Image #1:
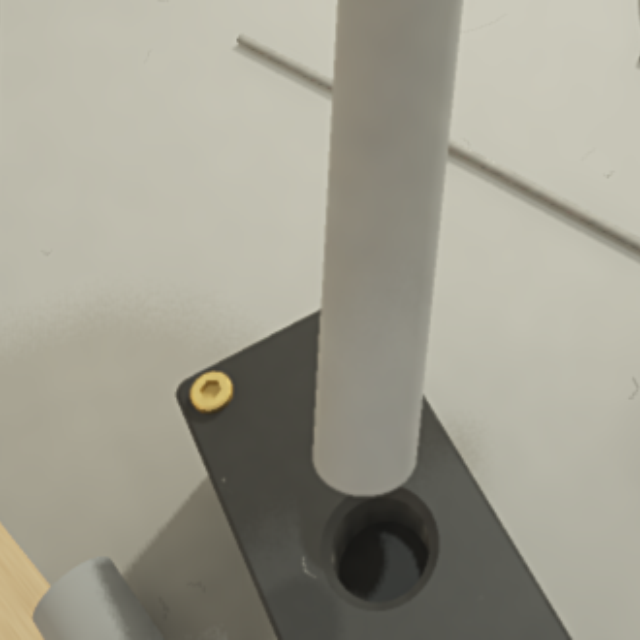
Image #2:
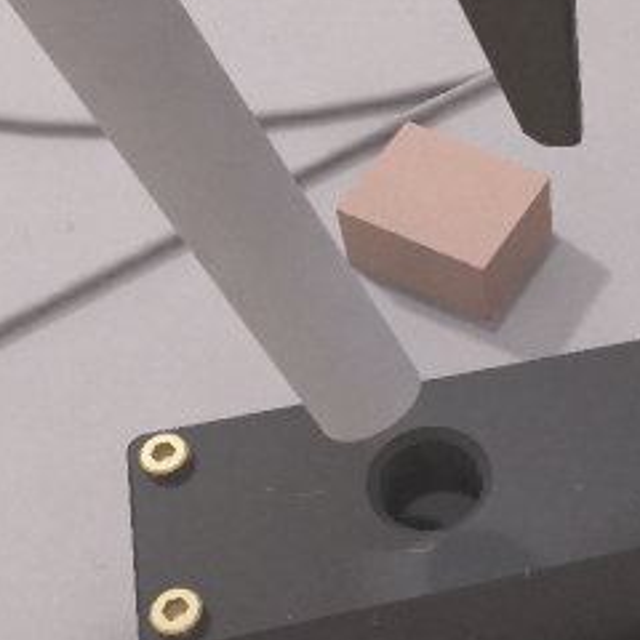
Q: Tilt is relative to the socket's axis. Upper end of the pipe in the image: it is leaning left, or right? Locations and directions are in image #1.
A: right

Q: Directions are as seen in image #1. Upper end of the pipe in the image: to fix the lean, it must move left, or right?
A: left

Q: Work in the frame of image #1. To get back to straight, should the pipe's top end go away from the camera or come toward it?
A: Toward

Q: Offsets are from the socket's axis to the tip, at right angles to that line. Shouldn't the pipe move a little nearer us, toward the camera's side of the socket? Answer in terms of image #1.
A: Yes

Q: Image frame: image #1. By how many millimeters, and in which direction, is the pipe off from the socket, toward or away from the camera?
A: 5.8 mm away from the camera

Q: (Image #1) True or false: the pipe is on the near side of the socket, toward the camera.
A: False
